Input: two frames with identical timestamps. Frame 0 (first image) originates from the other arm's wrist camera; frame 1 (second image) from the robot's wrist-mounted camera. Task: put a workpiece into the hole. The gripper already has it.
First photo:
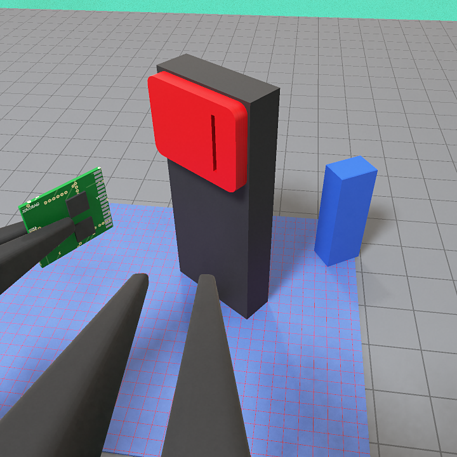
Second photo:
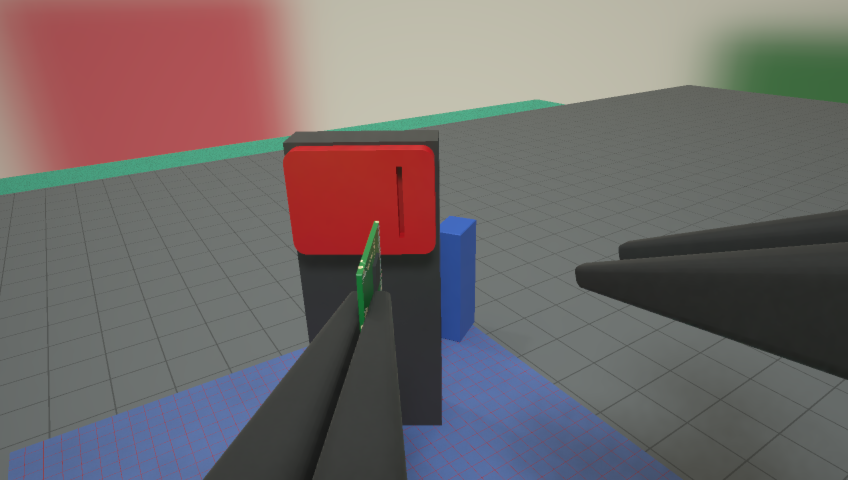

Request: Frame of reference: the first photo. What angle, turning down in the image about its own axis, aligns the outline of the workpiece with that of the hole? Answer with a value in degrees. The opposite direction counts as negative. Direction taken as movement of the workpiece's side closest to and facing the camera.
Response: -0.9
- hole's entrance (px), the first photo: (214, 144)
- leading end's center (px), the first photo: (106, 197)
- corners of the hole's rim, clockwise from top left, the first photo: (210, 114), (214, 116), (216, 172), (213, 171)
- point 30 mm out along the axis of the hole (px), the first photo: (171, 168)
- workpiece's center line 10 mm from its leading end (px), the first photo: (87, 208)
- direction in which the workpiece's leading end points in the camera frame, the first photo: [0.69, -0.48, 0.54]
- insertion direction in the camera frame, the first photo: [0.69, -0.48, 0.54]
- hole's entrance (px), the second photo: (400, 203)
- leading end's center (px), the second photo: (378, 266)
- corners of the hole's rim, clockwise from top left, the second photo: (395, 166), (401, 166), (404, 237), (399, 237)
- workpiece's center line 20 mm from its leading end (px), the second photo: (370, 296)
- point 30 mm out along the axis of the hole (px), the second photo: (394, 228)
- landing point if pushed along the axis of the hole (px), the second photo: (396, 199)
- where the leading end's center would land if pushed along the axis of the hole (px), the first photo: (211, 140)
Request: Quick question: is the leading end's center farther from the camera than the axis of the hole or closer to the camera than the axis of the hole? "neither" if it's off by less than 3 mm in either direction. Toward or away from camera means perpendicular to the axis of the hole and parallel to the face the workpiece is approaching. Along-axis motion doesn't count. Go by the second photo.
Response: neither
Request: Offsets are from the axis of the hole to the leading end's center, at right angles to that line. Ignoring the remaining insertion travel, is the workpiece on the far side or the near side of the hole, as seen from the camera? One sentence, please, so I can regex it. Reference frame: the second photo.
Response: It is on the near side.
